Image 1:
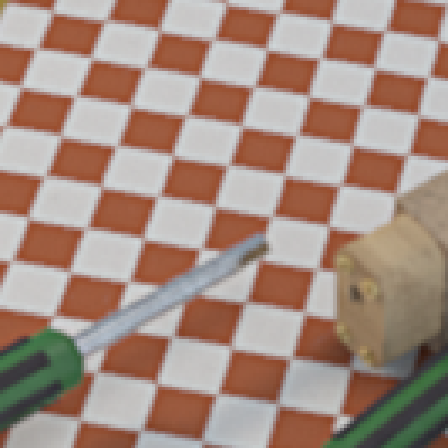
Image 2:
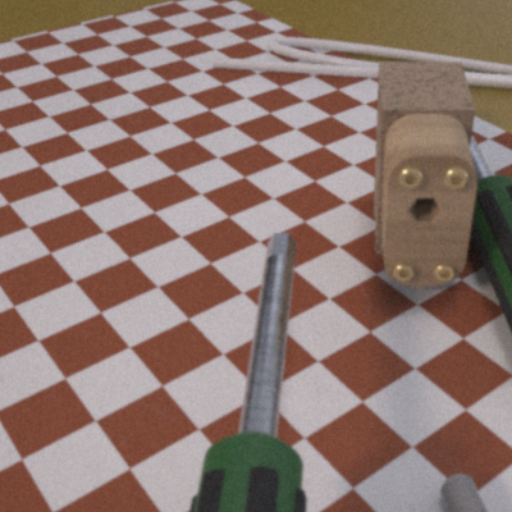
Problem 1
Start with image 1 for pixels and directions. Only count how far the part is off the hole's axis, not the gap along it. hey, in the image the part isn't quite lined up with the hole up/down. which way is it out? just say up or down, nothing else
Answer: up
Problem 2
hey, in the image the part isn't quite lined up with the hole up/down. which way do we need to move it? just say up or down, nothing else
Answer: down
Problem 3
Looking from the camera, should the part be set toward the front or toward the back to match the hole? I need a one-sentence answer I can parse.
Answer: It should be set toward the front.
